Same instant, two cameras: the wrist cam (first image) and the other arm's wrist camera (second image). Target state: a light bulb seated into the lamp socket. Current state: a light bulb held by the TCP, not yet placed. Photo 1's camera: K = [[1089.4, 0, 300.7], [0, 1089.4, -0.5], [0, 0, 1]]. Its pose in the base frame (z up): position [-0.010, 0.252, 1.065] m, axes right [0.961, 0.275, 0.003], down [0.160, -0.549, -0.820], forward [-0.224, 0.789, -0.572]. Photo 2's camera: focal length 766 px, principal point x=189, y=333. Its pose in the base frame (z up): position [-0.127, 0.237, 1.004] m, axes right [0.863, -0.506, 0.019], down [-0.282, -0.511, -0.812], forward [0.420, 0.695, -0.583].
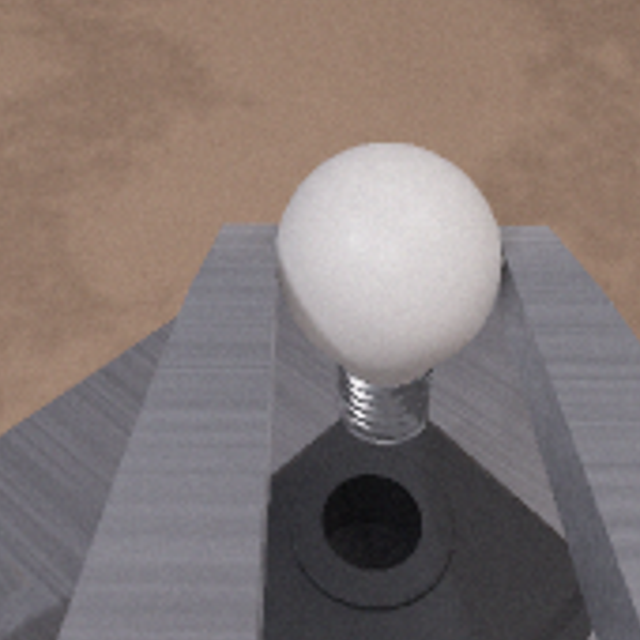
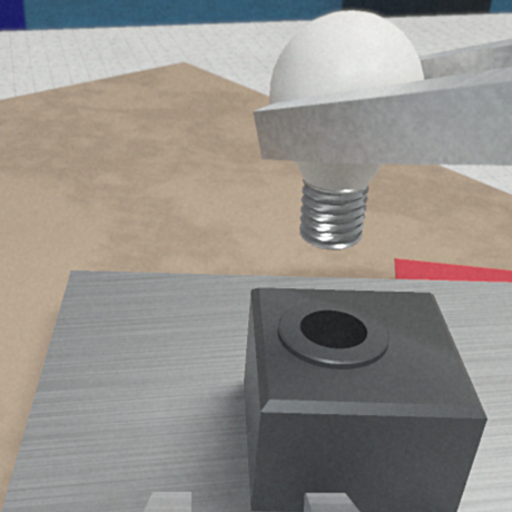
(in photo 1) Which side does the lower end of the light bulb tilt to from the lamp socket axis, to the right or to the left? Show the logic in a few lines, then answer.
Lower end at x=383, y=406
30 mm back along its center line: x=387, y=263
If it were straight, that would be at x=393, y=267
The difference has a component of 6.5 px to the left
At about 7.66 px/mm, that's 6.5 / 7.66 = 0.8 mm
Its upper end leans asin(0.8 / 30) = 2° that way, so its lower end points to the right
So: Right
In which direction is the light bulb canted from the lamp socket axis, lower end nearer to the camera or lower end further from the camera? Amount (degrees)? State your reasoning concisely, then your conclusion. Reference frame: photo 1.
If it were straight, the light bulb would be seen about 35° from end-on
It's seen about 36° from end-on
Its upper end leans 36 - 35 = 1° further from the camera, so its lower end points nearer to the camera
So: Nearer, 1°
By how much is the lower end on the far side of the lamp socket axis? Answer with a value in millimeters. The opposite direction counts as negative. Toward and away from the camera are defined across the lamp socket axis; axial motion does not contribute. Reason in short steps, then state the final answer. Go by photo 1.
Photo 1: lower end at x=383, y=406, lamp socket at x=372, y=520
Photo 2: lower end at x=330, y=235, lamp socket at x=333, y=328
Let g be the gap along the axis, d the offset away from photo 1's camera, and s the offset to the right in photo 1
s ≈ 0.4 mm
In photo 1 it looks 15.3 mm out along the axis: 0.5 g + 0.87 d = 15.3
In photo 2 it looks 20.0 mm out along the axis: 0.83 g + 0.34 d + 0.45 s = 20.0
Solving: g = 21.8 mm, d = 5.1 mm
So: 5.1
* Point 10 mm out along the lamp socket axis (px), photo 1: x=374, y=484
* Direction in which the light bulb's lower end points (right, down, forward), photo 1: [0.02, 0.83, 0.55]
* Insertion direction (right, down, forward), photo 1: [0.00, 0.82, 0.57]
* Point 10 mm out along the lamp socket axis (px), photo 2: x=339, y=292
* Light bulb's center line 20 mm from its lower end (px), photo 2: x=339, y=148
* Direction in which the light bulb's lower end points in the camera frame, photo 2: [0.02, 0.81, 0.58]
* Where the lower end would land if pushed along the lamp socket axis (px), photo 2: x=318, y=318
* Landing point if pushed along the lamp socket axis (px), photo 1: x=376, y=490
